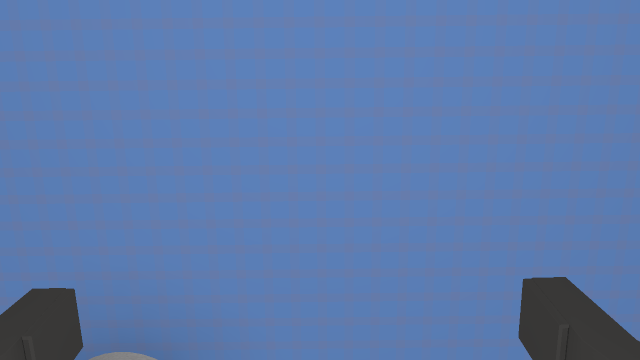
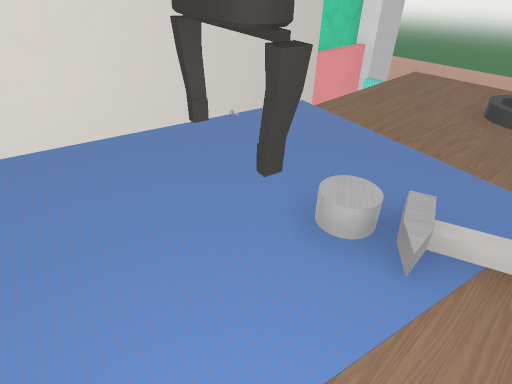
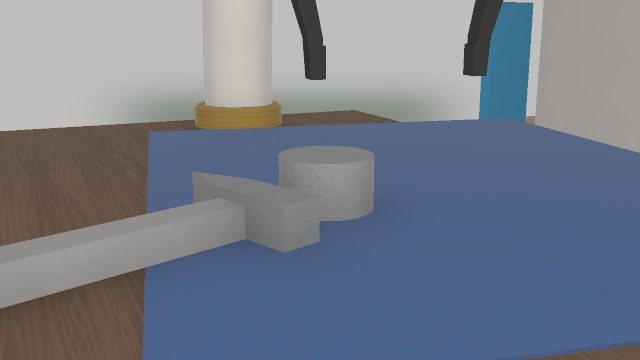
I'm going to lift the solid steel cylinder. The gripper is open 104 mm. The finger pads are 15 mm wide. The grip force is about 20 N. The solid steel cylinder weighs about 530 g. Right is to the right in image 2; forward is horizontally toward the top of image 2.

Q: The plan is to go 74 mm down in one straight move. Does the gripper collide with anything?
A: Yes.
